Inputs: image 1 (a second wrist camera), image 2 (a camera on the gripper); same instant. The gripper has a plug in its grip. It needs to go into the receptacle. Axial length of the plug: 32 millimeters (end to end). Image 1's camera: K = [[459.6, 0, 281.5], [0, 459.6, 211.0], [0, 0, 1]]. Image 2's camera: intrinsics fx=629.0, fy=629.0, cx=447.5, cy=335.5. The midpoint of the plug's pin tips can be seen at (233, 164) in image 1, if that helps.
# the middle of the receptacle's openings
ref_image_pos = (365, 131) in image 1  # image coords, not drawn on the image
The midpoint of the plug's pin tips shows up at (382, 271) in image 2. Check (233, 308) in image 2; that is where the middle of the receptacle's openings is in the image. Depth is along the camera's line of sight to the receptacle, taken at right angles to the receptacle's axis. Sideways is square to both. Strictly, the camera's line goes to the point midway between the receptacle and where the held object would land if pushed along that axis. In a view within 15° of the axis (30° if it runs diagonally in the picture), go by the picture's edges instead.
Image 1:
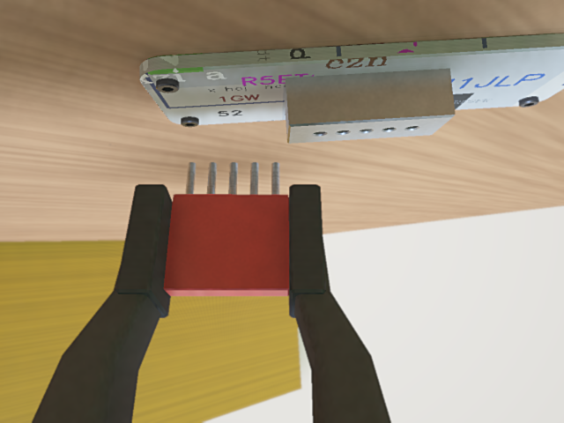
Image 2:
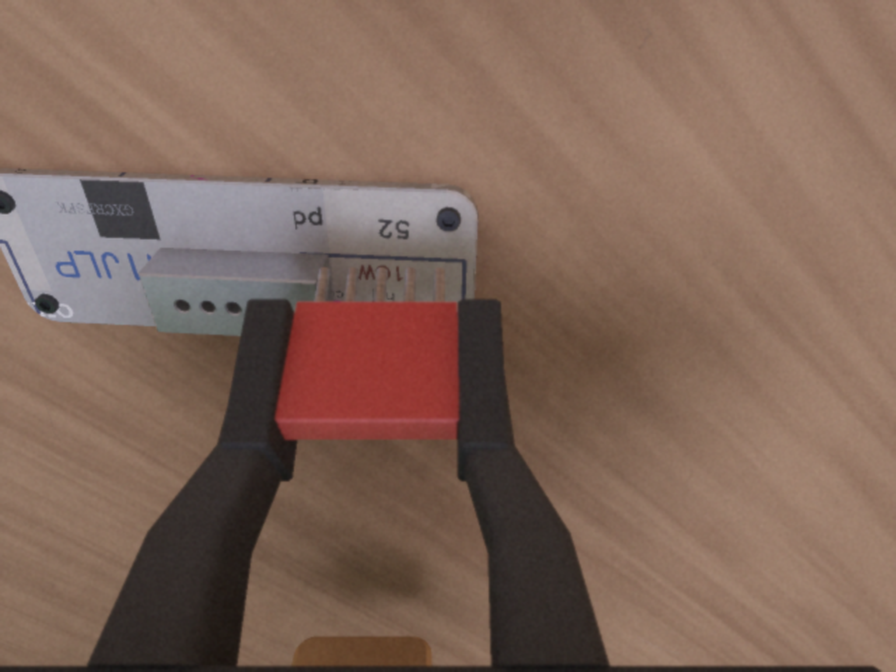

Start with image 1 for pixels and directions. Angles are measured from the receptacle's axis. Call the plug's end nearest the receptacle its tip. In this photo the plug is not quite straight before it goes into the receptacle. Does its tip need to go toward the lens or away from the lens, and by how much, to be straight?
Toward the lens, 17°

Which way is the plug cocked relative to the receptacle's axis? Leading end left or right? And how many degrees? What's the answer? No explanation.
3° right

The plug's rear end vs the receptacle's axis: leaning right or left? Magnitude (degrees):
3° left

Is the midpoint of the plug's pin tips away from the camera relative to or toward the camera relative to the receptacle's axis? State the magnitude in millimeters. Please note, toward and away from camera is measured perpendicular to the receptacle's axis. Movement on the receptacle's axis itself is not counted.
10 mm away

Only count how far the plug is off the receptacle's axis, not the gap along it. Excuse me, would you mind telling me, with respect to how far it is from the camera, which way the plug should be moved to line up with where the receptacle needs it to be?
Nearer the camera
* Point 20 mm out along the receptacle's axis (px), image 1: (373, 221)
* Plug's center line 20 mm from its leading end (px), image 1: (230, 242)
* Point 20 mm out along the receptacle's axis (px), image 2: (193, 375)
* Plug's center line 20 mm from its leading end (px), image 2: (374, 364)
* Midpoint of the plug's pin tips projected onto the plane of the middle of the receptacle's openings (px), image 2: (384, 262)
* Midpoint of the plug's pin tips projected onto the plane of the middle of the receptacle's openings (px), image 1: (233, 152)
